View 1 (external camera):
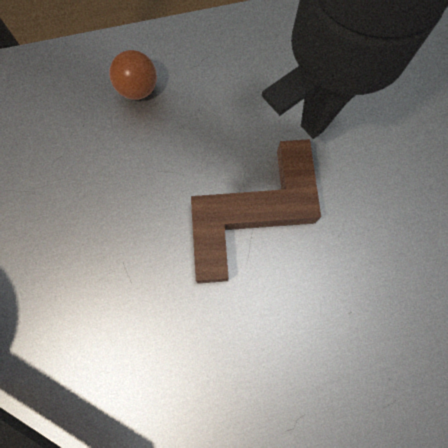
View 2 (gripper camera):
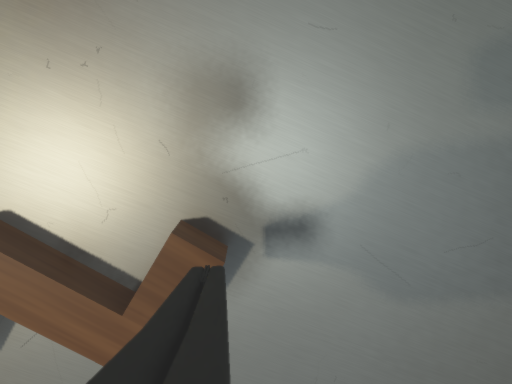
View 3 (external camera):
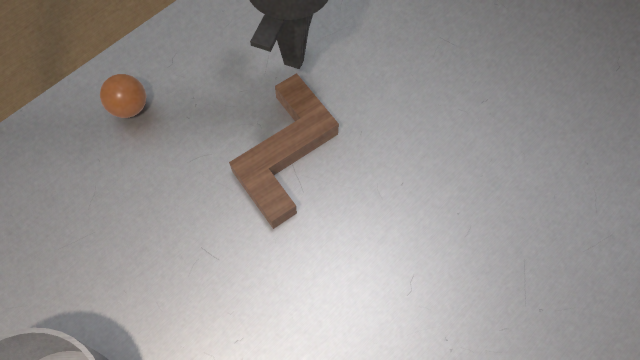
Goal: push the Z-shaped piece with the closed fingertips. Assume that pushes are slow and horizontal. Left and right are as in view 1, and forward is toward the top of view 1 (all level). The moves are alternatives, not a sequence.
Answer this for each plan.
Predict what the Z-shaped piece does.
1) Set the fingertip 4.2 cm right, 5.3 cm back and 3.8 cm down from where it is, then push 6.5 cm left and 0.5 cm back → It slides along with almost no turn.
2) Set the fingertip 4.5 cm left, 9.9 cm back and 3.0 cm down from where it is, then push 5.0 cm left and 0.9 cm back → It slides, and turns clockwise by about 15° (seen from above).
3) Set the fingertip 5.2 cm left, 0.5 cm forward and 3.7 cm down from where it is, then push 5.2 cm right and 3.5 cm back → It slides, and turns clockwise by about 25° (seen from above).
